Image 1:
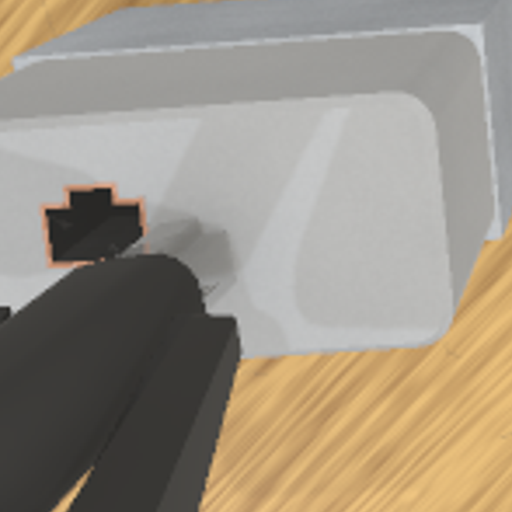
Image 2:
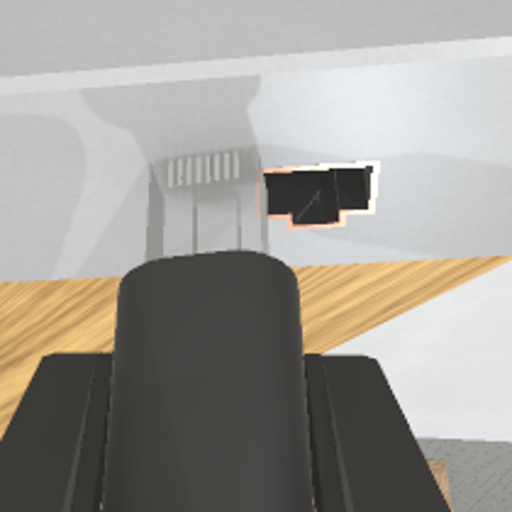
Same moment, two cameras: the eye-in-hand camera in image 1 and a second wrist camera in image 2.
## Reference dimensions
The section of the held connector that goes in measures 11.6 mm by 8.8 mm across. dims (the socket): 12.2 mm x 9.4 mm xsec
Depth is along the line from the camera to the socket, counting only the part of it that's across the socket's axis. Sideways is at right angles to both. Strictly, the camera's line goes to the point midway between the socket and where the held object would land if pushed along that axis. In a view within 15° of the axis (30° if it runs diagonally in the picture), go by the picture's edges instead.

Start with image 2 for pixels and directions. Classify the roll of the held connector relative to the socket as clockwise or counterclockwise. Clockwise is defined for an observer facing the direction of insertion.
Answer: counterclockwise
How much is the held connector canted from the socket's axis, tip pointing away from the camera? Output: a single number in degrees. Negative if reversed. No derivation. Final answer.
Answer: -3
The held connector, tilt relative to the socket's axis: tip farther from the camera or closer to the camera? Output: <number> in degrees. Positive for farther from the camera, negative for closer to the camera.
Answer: -3
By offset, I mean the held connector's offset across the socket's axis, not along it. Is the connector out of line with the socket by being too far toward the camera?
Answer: Yes
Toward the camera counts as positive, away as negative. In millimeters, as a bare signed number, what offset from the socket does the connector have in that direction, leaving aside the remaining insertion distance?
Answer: 4.2
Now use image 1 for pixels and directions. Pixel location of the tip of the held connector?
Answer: (188, 261)
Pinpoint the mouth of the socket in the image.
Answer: (95, 233)
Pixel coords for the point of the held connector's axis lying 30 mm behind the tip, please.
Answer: (61, 376)
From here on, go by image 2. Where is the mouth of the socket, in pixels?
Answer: (316, 191)
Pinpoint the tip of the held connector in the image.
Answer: (209, 173)
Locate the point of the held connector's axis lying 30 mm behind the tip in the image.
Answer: (208, 429)
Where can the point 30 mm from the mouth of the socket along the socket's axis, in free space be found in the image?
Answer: (338, 436)
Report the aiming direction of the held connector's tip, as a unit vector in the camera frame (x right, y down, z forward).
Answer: [0.01, -0.84, 0.54]
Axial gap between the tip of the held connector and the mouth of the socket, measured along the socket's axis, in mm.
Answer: 0.4 mm
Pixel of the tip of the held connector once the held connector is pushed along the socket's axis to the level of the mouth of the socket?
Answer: (209, 171)
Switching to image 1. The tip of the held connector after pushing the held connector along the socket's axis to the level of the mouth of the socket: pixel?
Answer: (189, 260)
